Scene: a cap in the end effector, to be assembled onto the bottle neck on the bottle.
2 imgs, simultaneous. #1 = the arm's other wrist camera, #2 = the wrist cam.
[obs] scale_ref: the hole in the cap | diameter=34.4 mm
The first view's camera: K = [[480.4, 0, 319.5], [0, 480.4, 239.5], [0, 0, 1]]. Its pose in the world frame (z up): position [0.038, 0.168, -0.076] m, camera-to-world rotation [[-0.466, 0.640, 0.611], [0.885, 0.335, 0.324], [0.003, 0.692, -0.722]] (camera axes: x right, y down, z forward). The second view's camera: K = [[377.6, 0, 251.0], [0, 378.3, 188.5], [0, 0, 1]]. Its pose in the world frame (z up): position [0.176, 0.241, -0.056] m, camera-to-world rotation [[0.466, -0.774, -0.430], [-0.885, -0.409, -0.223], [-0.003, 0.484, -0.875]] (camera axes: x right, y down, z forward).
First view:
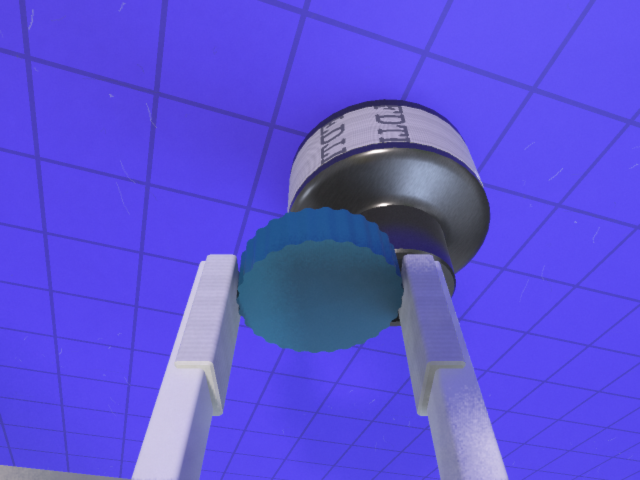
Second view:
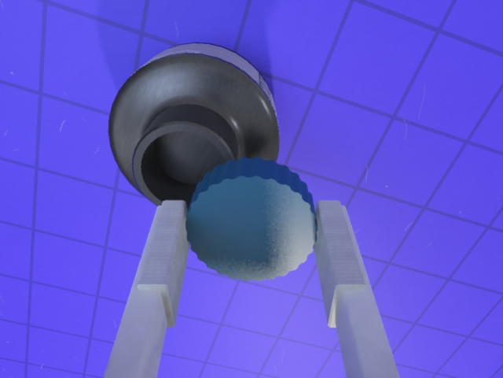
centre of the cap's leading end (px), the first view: [318, 269]
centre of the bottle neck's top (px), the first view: [396, 292]
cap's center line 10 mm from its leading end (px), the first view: [320, 298]
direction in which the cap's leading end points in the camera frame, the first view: [-0.05, -0.65, 0.75]
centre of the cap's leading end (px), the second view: [252, 211]
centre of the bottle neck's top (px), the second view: [184, 172]
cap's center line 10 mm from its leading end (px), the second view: [250, 230]
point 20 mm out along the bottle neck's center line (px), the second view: [172, 205]
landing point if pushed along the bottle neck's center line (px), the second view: [252, 206]
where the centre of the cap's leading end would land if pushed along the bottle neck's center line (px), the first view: [318, 260]

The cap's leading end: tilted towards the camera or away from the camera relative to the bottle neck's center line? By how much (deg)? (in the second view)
towards, 3°

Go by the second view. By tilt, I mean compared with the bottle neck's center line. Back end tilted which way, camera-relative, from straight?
Away from the camera.

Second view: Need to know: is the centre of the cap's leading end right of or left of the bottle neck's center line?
right

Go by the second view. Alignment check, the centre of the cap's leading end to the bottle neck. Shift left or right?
left

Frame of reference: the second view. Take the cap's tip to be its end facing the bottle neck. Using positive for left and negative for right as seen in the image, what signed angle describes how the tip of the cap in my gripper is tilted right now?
-2°

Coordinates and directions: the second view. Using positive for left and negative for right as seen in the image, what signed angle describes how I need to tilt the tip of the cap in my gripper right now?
2°

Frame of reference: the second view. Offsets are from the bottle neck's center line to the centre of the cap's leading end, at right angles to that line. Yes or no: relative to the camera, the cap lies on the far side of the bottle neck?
Yes

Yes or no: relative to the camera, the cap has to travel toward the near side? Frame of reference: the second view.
Yes

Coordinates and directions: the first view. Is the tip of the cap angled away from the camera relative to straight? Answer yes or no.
yes

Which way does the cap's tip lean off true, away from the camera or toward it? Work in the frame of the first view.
Away

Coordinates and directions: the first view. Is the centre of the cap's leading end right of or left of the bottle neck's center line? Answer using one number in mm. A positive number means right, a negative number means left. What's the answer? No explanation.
-20.0

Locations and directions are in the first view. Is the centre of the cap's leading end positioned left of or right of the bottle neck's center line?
left
